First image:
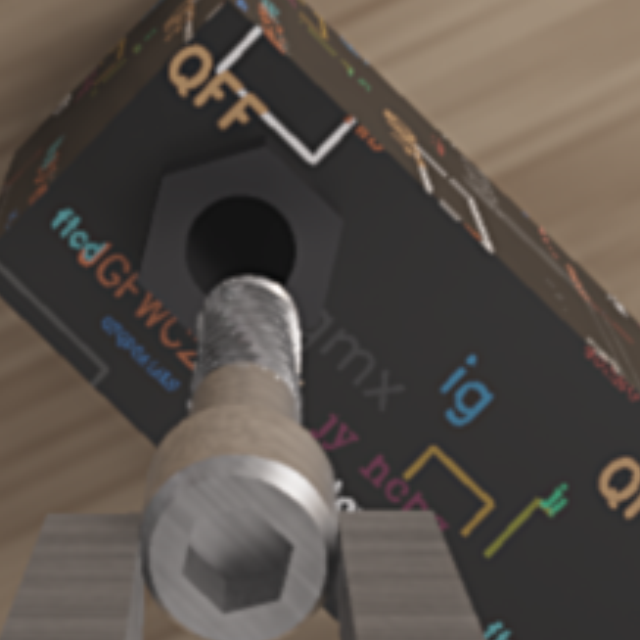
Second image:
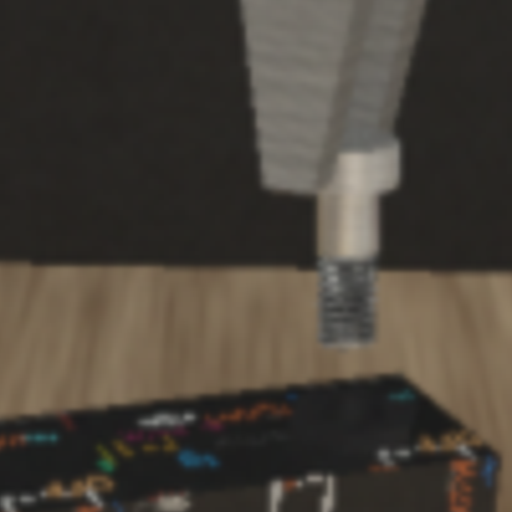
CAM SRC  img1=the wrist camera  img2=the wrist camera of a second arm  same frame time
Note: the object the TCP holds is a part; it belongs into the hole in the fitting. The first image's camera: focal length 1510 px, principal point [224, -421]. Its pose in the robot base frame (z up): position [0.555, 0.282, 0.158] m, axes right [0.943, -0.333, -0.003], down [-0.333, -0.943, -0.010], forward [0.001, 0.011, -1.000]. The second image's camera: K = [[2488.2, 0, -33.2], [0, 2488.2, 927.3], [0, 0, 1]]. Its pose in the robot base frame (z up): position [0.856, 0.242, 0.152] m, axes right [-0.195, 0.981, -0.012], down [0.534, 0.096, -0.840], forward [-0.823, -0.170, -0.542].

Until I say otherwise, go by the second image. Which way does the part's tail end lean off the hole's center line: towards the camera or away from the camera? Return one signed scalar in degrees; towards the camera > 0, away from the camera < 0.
-4

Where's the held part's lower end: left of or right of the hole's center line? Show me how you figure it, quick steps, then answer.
Tip at [346, 341], hole at [353, 410]
Gap along the axis ≈ 9.4 mm
Pushed straight in, it lands at [341, 410]
Its miss has a component of 12.2 px left
Scale that way ≈ 7.61 px/mm
Offset = 12.2 / 7.61 = 1.6 mm
Answer: Left
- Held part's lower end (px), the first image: [248, 322]
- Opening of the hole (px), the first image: [240, 251]
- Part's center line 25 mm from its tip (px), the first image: [238, 549]
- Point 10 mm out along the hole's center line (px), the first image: [241, 307]
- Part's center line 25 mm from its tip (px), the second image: [349, 145]
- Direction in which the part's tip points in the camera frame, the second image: [0.06, 0.88, 0.48]
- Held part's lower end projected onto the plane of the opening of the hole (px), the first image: [247, 268]
